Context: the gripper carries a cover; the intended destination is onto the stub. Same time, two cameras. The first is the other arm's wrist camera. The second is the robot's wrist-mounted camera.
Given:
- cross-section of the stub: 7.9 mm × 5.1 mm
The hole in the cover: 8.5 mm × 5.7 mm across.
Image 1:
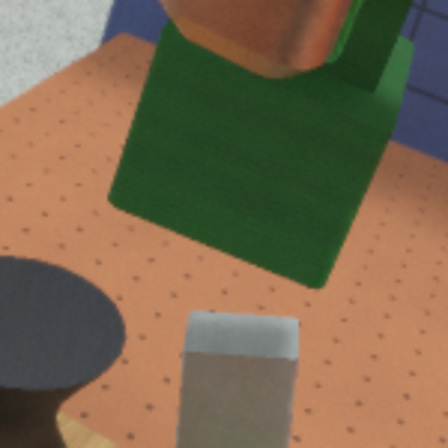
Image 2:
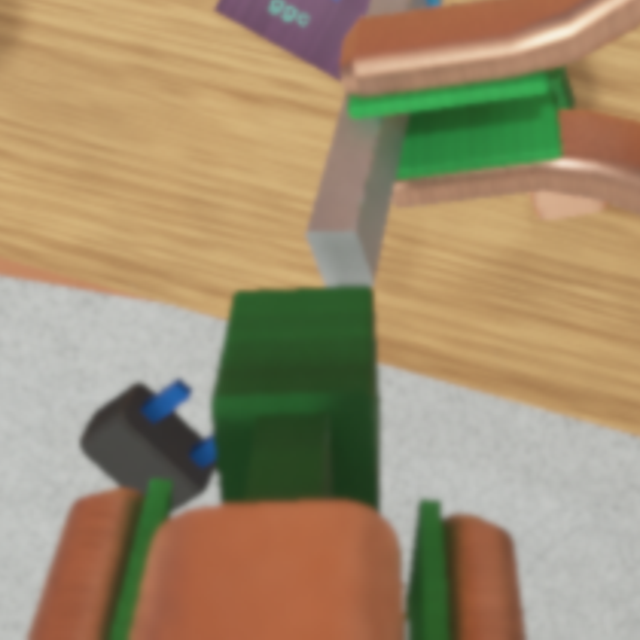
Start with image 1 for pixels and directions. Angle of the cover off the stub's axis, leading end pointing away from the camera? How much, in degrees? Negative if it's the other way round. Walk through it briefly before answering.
If it were straight, the cover would be seen about 65° from end-on
It's seen about 53° from end-on
Its rear end leans 65 - 53 = 12° closer to the camera, so its leading end points farther from the camera
Answer: 12
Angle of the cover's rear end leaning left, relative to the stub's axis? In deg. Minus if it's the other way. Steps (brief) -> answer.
Leading end at [236, 196]
10 mm back along its center line: [281, 78]
If it were straight, that would be at [248, 57]
The difference has a component of 34.4 px right
At about 15.08 px/mm, that's 34.4 / 15.08 = 2.3 mm
Its rear end leans asin(2.3 / 10) = 13° that way, so its leading end points left
Answer: -13
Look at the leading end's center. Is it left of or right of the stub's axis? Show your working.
Leading end at [236, 196], stub at [242, 334]
Gap along the axis ≈ 9.6 mm
Pushed straight on, it lands at [225, 322]
Its miss has a component of 18.4 px left
Scale that way ≈ 14.25 px/mm
Offset = 18.4 / 14.25 = 1.3 mm
Answer: left
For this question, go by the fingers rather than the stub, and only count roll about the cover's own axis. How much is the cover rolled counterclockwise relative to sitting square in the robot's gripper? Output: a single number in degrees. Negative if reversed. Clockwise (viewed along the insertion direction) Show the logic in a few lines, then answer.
Across its leading end, its midline runs from [135, 154] to [338, 237]
Square in the fingers, that would run from [141, 146] to [334, 247]
So it's rolled about 8° counterclockwise
Answer: 8
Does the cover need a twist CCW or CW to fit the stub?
It needs a 10° twist CCW.
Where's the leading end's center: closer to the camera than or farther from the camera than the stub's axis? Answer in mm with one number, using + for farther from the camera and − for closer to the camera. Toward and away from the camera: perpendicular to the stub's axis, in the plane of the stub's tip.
1.3
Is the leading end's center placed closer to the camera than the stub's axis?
no
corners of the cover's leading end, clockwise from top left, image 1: [163, 109], [352, 187], [322, 297], [101, 206]
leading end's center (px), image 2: [308, 357]
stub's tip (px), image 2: [340, 259]
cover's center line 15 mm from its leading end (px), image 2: [295, 494]
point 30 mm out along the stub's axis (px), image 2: [259, 593]
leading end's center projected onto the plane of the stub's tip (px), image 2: [330, 269]
